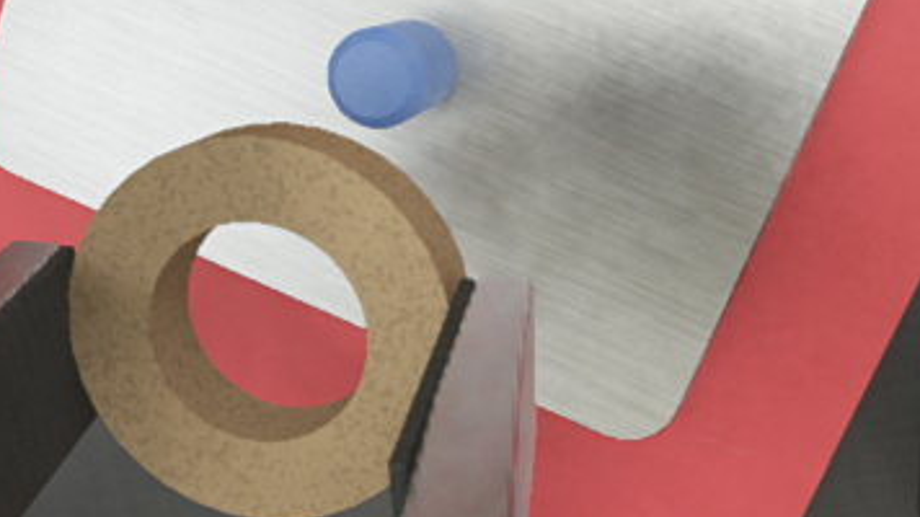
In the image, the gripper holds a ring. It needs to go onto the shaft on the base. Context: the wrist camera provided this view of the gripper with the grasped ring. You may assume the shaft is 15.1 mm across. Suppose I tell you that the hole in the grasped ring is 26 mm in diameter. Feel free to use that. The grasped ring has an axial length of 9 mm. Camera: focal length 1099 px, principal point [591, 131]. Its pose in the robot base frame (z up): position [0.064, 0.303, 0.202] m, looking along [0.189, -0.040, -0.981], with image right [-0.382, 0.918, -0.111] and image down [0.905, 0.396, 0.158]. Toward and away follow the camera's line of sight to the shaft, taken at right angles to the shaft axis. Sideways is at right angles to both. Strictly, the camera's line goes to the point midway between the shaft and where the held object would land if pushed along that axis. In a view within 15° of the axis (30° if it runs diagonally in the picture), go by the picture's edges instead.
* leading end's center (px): [289, 306]
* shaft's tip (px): [372, 79]
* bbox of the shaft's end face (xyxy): [335, 41, 409, 117]
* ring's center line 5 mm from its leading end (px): [272, 321]
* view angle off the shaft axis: 19°
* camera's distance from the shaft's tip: 16.2 cm
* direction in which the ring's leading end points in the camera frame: [0.14, -0.18, 0.97]
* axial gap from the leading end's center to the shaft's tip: 30.4 mm
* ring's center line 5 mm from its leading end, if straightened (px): [273, 320]
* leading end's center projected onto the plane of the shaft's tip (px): [367, 242]
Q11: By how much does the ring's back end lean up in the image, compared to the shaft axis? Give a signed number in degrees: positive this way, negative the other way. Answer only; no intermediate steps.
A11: 0
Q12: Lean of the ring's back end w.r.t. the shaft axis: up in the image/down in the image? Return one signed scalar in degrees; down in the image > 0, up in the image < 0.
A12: 0
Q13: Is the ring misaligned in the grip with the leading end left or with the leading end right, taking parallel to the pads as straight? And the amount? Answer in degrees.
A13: right, 1°
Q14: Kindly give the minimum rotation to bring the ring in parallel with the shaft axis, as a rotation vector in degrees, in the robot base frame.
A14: [-1, -2, 0]
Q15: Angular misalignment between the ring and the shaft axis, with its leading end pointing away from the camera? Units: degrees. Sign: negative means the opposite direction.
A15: -2
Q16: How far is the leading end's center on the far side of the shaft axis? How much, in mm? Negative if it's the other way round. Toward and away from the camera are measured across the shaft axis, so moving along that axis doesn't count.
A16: 13.7
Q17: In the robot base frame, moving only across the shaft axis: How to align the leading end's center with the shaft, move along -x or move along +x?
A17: -x
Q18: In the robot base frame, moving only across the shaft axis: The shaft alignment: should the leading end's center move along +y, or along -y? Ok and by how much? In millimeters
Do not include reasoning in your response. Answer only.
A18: -y, 8.0 mm
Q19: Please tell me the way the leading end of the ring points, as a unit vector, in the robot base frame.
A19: [-0.03, 0.01, -1.00]
